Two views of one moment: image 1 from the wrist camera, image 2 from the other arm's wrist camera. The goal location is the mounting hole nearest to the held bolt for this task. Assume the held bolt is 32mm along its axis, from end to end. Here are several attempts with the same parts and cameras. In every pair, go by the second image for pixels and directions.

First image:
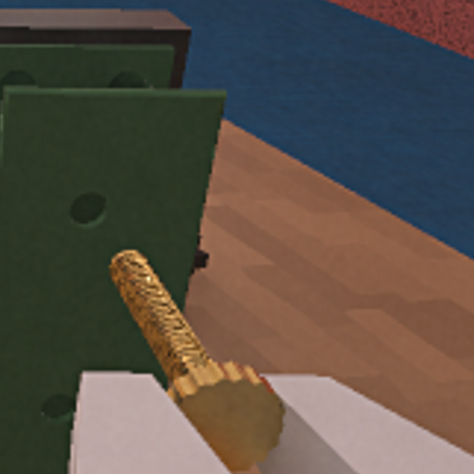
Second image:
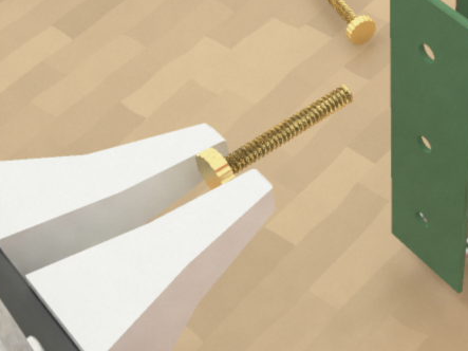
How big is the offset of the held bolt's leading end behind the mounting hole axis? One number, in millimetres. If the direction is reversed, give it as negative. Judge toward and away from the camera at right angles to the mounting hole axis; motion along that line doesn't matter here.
-1

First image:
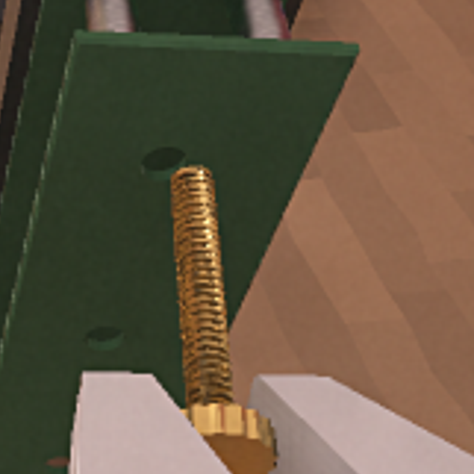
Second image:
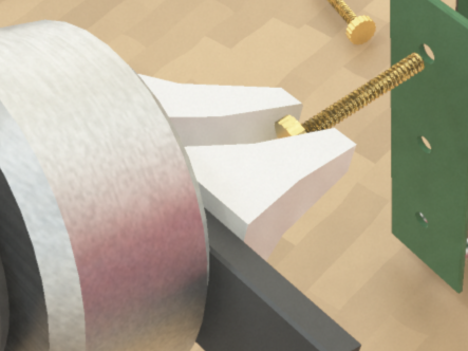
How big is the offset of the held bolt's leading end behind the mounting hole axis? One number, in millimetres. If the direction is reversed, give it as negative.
-2

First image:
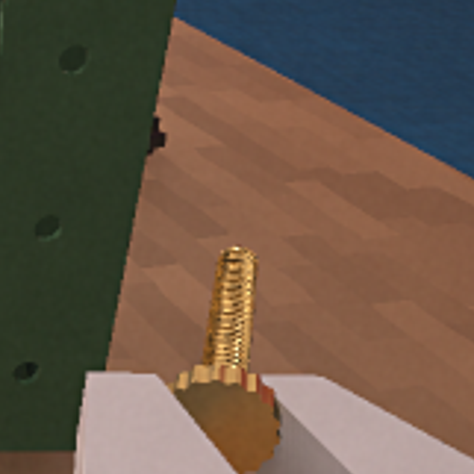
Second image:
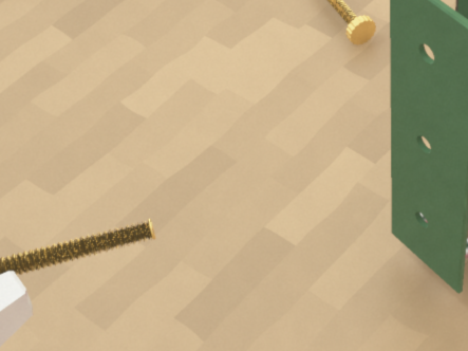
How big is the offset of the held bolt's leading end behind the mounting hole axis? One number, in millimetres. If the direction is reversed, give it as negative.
0

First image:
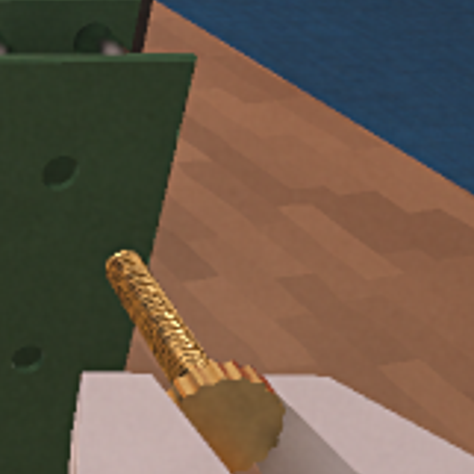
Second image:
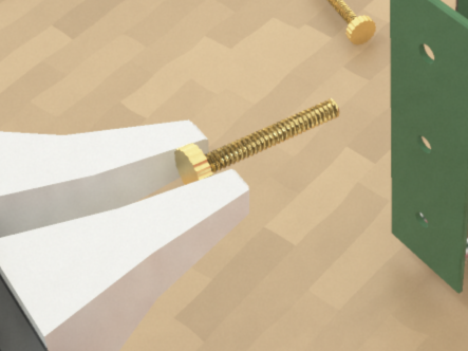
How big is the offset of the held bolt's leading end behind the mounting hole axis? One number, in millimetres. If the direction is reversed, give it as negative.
-1
